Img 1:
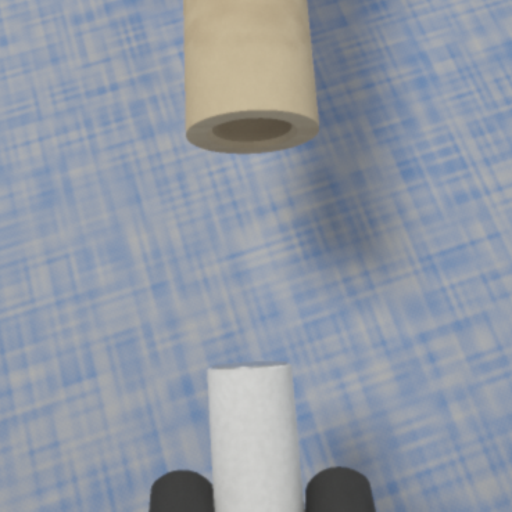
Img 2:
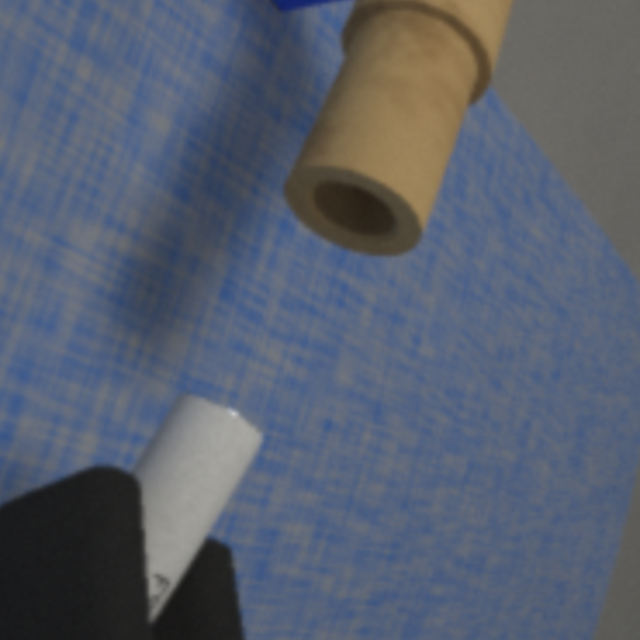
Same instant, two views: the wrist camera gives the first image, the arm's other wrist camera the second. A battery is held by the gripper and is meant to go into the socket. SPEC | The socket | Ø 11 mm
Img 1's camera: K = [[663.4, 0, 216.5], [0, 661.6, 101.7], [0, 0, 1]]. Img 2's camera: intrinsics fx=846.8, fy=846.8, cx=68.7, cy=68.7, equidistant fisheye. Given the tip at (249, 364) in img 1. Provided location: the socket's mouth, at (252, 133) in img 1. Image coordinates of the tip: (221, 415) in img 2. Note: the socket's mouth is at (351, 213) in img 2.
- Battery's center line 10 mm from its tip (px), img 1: (255, 453)
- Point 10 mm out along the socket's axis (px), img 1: (256, 205)
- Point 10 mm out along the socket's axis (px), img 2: (320, 281)
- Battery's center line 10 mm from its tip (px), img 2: (174, 494)
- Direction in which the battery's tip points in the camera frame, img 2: [0.54, -0.73, 0.43]
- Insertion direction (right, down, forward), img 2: [0.51, -0.71, 0.49]
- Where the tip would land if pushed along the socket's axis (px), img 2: (327, 203)
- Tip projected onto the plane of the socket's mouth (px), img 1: (238, 140)
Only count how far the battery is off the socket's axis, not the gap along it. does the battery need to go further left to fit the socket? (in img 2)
no
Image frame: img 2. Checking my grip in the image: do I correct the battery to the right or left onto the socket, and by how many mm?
Right, 3.2 mm
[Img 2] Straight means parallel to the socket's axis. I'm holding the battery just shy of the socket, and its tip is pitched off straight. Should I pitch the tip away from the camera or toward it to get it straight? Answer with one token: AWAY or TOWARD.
AWAY
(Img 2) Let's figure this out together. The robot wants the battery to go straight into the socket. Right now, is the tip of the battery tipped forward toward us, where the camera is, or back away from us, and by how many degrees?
Forward toward us, 3.4 degrees.
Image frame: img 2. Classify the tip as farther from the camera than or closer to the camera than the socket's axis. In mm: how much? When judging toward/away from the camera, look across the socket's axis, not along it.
0.3 mm farther
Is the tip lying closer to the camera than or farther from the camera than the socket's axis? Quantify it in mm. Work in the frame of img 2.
0.3 mm farther
